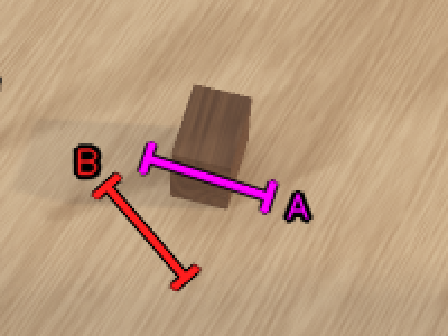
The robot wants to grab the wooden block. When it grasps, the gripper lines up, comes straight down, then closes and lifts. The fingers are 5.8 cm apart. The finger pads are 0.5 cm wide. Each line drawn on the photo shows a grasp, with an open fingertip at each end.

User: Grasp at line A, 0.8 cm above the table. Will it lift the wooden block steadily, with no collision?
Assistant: Yes.
